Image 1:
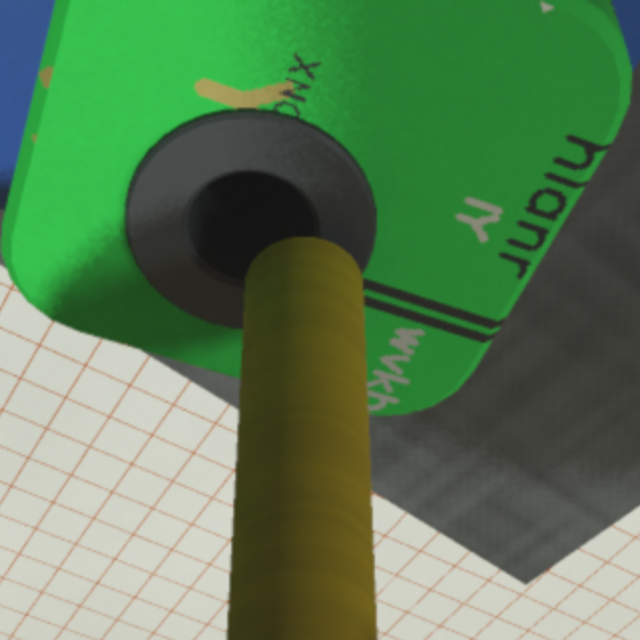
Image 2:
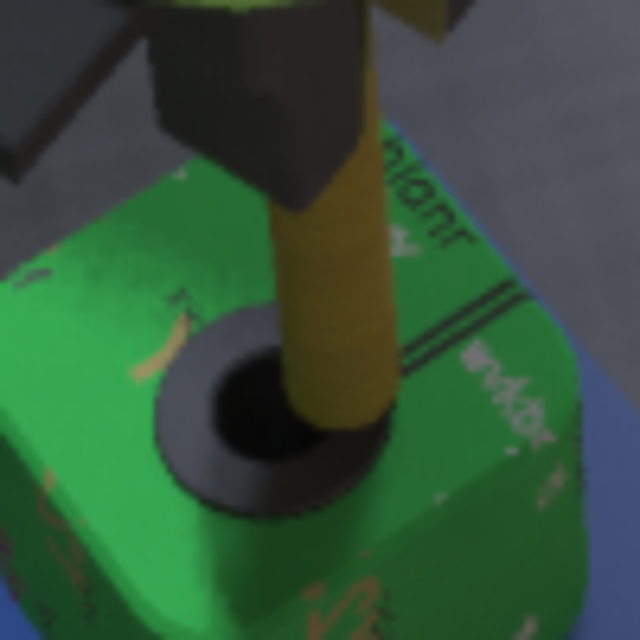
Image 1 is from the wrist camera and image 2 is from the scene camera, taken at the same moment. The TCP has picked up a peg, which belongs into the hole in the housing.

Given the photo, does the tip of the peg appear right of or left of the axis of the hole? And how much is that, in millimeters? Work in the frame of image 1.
5.3 mm right
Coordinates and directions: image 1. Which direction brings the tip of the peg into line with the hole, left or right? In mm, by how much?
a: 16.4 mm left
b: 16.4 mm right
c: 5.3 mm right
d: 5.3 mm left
d
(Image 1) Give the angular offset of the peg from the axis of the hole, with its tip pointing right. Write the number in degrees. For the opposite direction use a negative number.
0.0
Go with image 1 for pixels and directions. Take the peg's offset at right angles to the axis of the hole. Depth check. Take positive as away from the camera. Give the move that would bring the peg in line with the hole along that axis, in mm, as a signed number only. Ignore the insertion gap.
-4.8
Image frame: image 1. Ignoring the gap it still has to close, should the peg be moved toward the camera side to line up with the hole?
Yes
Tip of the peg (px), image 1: [304, 287]
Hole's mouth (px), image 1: [250, 231]
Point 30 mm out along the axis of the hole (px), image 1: [239, 445]
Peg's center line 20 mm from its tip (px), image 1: [303, 425]
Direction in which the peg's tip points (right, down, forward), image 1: [0.00, -0.76, 0.65]
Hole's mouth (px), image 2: [273, 405]
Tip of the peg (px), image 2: [343, 378]
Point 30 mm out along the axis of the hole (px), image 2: [254, 228]
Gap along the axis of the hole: 2.0 mm
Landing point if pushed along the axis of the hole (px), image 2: [344, 389]
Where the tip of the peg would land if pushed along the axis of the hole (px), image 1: [304, 275]
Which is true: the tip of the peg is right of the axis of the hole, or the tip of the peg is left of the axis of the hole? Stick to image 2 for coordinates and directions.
Right
